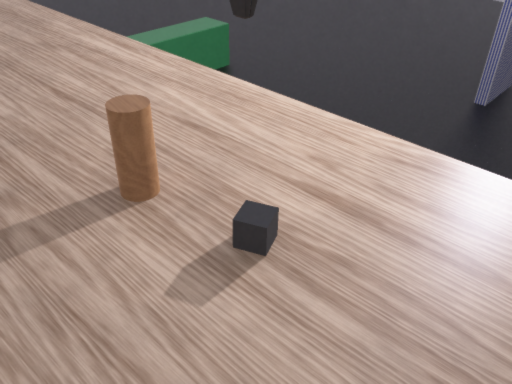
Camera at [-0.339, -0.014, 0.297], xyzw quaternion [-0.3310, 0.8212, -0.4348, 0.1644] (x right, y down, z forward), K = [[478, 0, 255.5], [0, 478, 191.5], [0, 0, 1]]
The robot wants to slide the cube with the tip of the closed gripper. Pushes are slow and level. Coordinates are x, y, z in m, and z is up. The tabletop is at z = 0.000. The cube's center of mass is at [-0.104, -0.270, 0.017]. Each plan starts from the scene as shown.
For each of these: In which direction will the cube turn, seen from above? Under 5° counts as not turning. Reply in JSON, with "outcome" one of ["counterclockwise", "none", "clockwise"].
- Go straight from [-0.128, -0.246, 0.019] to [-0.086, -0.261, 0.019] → {"outcome": "clockwise"}
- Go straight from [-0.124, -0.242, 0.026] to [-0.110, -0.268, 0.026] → {"outcome": "counterclockwise"}
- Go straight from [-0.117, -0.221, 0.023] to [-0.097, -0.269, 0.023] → {"outcome": "clockwise"}
